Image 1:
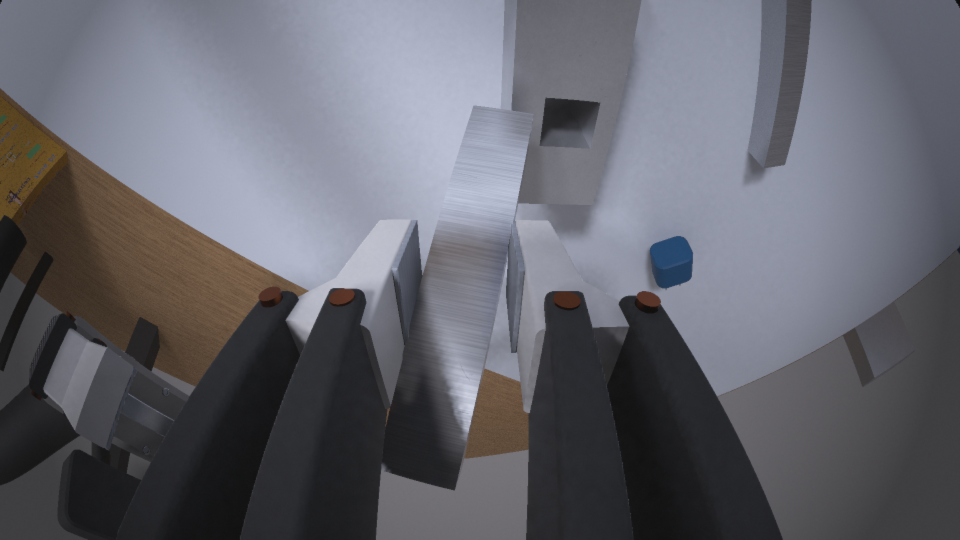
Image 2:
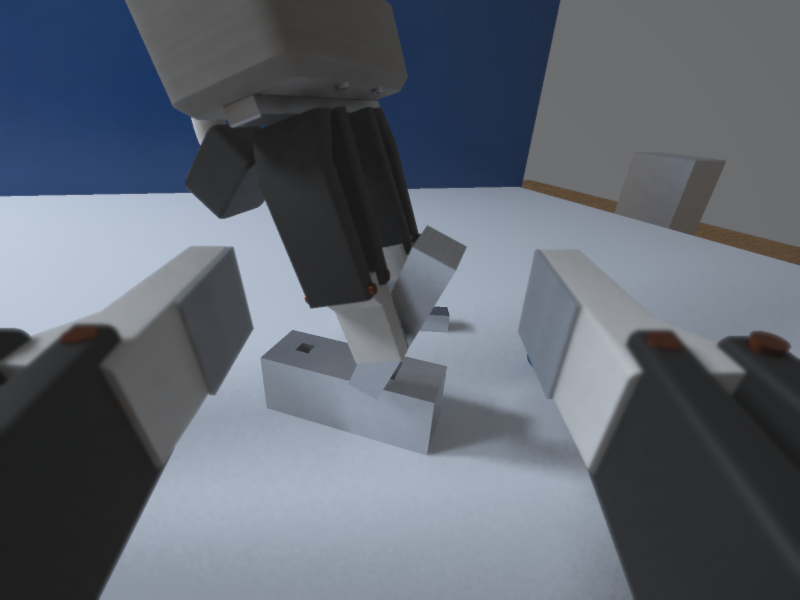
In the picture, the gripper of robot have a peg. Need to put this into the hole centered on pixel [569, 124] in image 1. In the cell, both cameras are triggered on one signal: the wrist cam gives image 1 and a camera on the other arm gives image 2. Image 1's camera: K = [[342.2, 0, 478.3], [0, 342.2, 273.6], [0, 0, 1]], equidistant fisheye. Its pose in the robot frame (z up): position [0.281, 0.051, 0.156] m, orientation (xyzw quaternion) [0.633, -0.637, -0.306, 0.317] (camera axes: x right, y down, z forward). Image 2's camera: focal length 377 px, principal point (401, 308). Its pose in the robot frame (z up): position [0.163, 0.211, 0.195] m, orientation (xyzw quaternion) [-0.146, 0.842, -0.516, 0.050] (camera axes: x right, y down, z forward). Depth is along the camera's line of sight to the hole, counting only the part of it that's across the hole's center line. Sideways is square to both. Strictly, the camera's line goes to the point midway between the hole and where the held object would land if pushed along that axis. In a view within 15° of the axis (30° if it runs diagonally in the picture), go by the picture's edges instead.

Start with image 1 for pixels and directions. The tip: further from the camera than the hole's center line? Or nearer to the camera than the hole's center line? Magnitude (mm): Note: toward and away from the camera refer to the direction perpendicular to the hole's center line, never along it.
10.3 mm nearer
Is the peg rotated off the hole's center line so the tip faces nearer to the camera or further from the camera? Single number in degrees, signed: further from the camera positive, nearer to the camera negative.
-15
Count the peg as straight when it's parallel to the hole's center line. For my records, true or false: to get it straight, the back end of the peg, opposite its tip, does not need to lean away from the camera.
True
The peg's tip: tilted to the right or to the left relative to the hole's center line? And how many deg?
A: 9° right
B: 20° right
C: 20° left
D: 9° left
B
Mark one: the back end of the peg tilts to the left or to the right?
left
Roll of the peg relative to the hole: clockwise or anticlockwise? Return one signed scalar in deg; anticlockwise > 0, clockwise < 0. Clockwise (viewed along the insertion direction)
0
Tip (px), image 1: (502, 128)
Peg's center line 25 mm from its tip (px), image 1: (487, 189)
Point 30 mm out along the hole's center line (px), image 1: (591, 170)
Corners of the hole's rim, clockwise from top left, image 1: (545, 97), (600, 102), (590, 148), (539, 146)
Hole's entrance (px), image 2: (384, 367)
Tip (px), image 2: (369, 379)
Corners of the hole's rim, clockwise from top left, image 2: (375, 355), (403, 362), (393, 379), (364, 372)
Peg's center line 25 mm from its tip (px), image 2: (381, 357)
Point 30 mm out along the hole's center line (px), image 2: (386, 328)
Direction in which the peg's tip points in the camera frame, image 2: [-0.33, 0.64, 0.70]
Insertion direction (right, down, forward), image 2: [-0.07, 0.88, 0.46]
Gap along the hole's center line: 7.7 mm
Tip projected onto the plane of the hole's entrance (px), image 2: (368, 389)
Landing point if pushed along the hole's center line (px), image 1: (501, 118)
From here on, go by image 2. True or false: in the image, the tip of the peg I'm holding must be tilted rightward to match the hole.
True
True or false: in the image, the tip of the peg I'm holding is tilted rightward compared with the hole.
False
